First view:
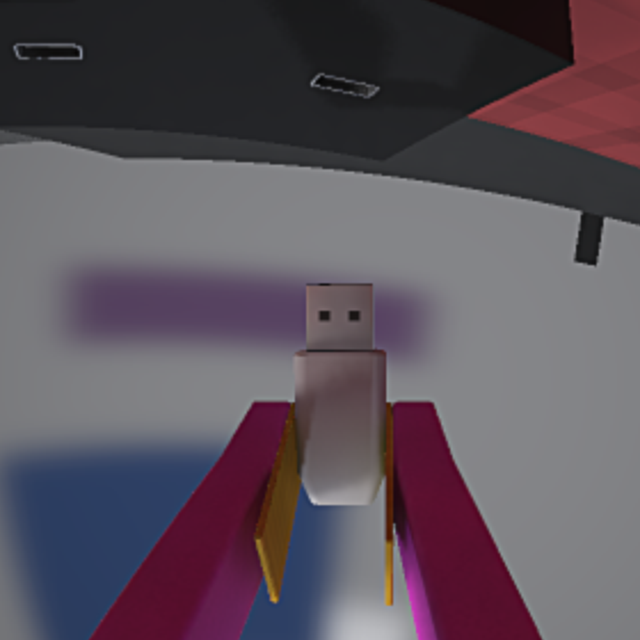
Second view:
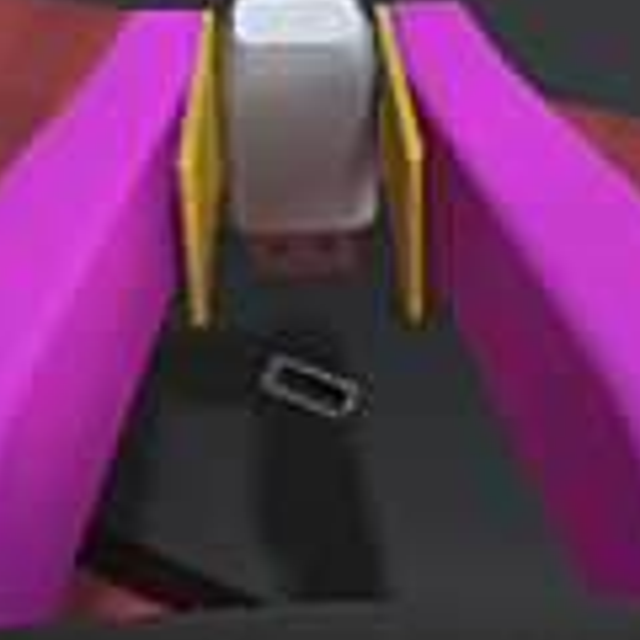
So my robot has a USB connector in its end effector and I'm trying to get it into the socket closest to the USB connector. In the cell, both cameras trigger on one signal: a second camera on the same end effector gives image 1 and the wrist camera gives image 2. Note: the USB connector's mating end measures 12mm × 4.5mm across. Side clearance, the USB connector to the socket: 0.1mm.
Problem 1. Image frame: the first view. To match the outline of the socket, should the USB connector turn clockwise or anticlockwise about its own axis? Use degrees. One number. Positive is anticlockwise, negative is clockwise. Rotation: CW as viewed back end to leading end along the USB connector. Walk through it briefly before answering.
Across its leading end, its midline runs from (307, 284) to (373, 284)
Matched to the socket, that would run from (308, 283) to (370, 285)
So it's rolled about 27° anticlockwise
So: -27

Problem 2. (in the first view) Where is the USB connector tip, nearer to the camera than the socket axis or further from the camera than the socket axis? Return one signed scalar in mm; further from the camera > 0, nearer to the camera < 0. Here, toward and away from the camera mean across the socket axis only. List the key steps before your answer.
The first view: leading end at (340, 284), socket at (345, 85)
The second view: leading end at (304, 258), socket at (310, 387)
Let g be the gap along the axis, d the offset away from the first view's camera, and s the offset to the right in the first view
s ≈ 1.5 mm
In the first view it looks 35.1 mm out along the axis: 0.9 g + 0.45 d = 35.1
In the second view it looks 15.4 mm out along the axis: 0.46 g + 0.89 d + 0.02 s = 15.4
Solving: g = 40.9 mm, d = -3.9 mm
So: -3.9

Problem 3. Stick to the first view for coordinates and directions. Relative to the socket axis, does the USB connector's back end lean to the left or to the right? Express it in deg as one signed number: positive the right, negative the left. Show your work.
Leading end at (340, 284)
30 mm back along its center line: (342, 447)
If it were straight, that would be at (334, 447)
The difference has a component of 7.7 px to the right
At about 5.38 px/mm, that's 7.7 / 5.38 = 1.4 mm
Its back end leans asin(1.4 / 30) = 3° that way, so its leading end points to the left
So: 3

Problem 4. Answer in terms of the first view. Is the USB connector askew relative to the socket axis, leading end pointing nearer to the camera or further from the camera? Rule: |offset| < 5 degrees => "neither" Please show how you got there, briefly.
Leading end at (340, 284)
30 mm back along its center line: (342, 447)
If it were straight, that would be at (334, 447)
The difference has a component of 0.6 px further from the camera
At about 1.26 px/mm, that's 0.6 / 1.26 = 0.5 mm
Its back end leans asin(0.5 / 30) = 1° that way, so its leading end points nearer to the camera
So: neither
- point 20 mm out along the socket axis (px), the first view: (338, 177)
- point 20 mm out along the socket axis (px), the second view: (313, 320)
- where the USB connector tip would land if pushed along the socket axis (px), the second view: (298, 411)
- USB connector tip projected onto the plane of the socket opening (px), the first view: (353, 77)

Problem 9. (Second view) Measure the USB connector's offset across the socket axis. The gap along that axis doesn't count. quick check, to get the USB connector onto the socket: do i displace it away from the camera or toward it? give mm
away from the camera, 4.2 mm

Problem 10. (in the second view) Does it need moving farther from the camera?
Yes.

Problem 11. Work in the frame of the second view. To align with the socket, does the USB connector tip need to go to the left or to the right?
right

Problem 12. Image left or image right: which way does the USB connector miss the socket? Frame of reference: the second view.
Image left
